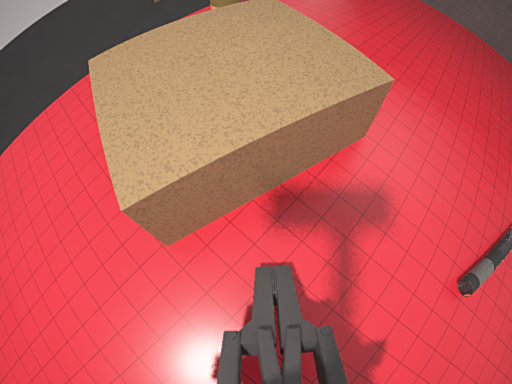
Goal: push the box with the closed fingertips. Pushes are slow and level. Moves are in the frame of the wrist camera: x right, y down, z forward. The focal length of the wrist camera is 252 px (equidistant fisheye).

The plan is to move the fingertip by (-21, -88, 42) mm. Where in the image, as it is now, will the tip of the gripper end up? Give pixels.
(240, 139)

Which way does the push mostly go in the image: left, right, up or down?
up

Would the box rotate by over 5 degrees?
No.

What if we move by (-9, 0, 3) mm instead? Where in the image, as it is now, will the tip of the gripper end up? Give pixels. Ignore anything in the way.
(257, 272)

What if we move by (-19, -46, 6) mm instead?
(241, 197)
